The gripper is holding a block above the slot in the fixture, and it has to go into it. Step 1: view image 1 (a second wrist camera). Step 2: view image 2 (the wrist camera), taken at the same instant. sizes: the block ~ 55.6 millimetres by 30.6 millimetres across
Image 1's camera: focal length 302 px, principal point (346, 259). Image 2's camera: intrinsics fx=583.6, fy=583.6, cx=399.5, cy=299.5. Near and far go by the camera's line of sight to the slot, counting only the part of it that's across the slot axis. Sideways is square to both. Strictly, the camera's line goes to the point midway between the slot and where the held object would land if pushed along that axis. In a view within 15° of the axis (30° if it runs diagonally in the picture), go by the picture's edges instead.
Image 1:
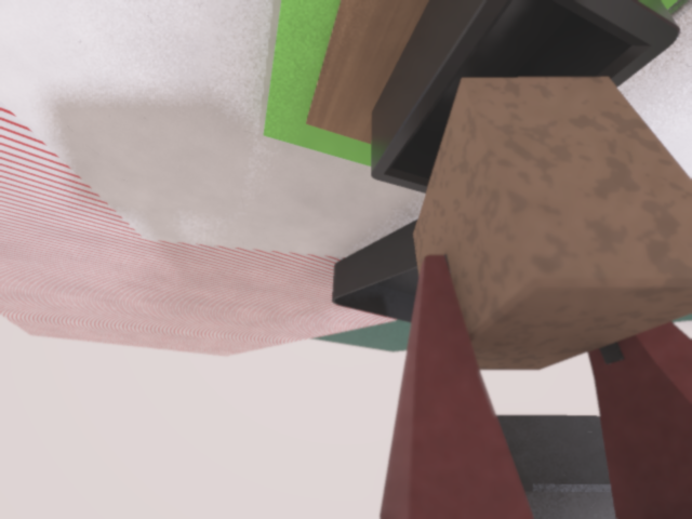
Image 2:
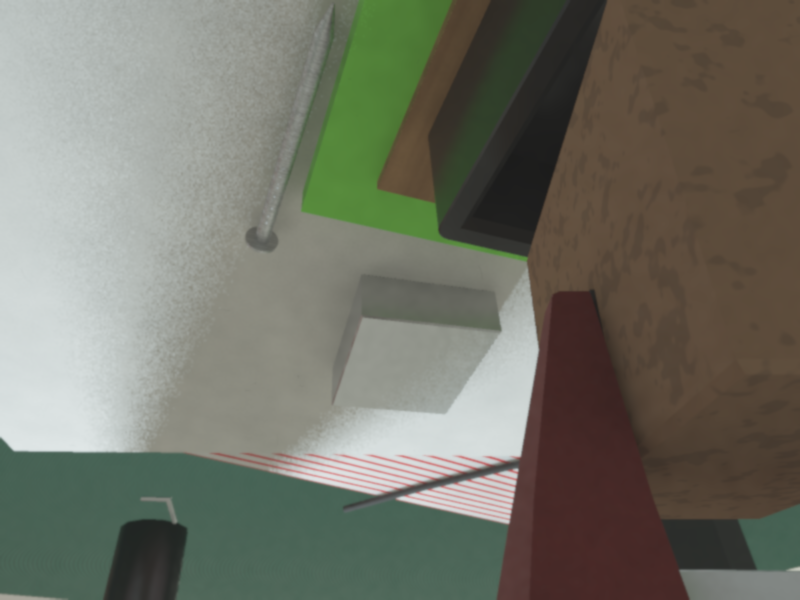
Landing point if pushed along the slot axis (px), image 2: (632, 104)
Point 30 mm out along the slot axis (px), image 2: (679, 260)
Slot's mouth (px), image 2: (622, 133)
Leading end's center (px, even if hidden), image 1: (483, 174)
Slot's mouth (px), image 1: (485, 125)
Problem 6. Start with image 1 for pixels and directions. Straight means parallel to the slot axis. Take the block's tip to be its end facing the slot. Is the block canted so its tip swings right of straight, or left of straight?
Left
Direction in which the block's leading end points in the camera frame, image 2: [0.00, -0.86, 0.52]
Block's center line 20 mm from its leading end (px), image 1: (501, 230)
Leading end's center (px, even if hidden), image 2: (656, 153)
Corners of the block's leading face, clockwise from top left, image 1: (463, 79), (600, 78), (494, 230), (415, 230)
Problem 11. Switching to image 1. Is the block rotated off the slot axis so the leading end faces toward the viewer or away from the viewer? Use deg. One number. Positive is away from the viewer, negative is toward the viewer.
5
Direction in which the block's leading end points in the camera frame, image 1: [0.00, -0.86, 0.52]
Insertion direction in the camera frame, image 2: [-0.04, -0.79, 0.61]
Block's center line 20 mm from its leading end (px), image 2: (689, 259)
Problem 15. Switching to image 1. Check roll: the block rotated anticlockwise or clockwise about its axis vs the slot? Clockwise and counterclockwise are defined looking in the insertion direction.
Anticlockwise
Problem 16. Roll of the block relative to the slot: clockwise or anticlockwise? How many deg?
Anticlockwise, 20 deg
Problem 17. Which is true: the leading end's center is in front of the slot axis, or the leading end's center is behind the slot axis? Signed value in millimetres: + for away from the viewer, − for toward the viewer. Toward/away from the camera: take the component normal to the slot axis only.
5
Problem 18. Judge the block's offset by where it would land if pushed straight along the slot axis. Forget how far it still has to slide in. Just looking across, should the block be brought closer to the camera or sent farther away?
closer
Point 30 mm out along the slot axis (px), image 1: (502, 213)
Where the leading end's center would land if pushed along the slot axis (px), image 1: (477, 140)
